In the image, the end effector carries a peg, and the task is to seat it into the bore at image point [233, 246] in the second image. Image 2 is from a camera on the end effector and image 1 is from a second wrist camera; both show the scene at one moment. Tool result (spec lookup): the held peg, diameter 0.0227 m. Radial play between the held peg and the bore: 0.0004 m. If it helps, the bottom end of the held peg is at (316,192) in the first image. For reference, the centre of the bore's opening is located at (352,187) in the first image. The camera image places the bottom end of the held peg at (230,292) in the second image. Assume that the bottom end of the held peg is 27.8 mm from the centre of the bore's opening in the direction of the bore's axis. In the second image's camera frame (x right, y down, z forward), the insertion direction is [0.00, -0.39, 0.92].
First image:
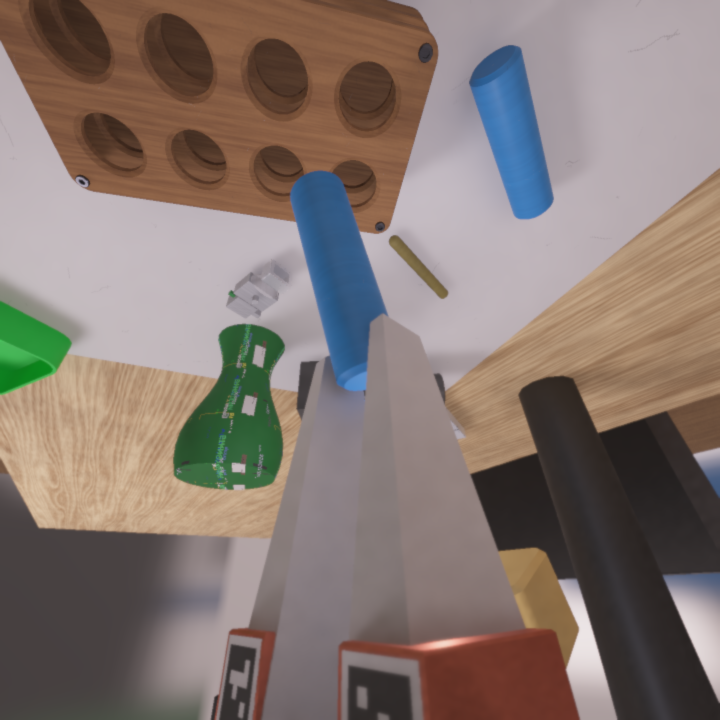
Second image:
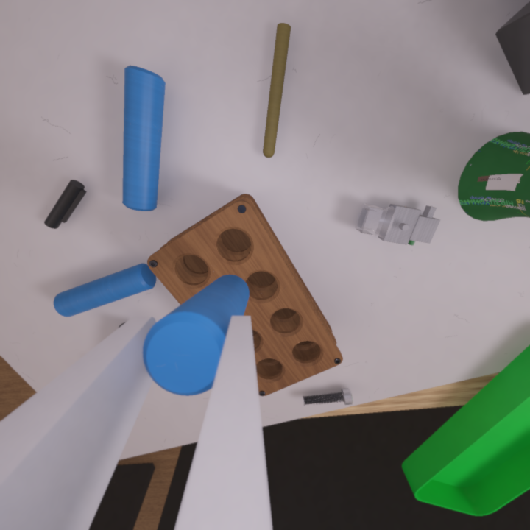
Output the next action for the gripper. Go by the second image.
Swing the peg's rear end 6 degrees to the right and 17 degrees away from the viewer, pivoting on its tip. Shift the peg 0.68 cm to the left and 1.84 cm toward the viewer. Then guide it straight in.
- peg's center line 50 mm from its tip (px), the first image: (346,292)
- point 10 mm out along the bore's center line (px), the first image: (353,198)
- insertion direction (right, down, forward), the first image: [-0.03, -0.82, 0.57]
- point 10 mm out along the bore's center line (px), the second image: (231,251)
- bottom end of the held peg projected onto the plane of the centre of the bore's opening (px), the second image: (235,273)
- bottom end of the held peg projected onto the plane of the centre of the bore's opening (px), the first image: (319,160)
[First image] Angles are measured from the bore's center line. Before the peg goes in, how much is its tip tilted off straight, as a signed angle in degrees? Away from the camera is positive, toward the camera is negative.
-11°
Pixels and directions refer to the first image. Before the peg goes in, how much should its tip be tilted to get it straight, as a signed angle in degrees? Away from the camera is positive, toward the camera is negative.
+11°
